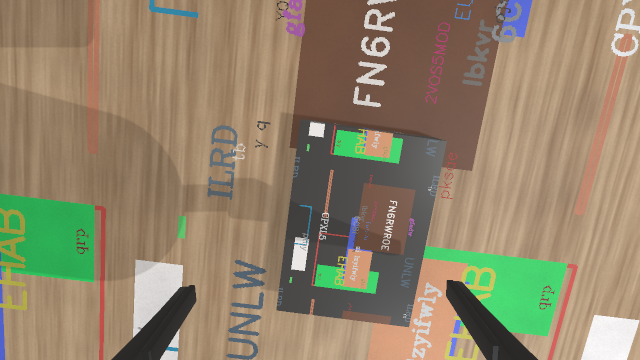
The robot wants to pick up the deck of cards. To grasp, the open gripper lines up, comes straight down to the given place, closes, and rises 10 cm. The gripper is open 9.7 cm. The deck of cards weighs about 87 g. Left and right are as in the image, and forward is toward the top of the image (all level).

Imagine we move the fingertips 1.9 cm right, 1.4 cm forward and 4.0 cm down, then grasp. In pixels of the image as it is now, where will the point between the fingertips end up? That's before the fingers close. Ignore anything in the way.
[359, 223]

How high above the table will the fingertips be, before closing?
1.0 cm

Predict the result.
It's held firmly, and lifts cleanly.
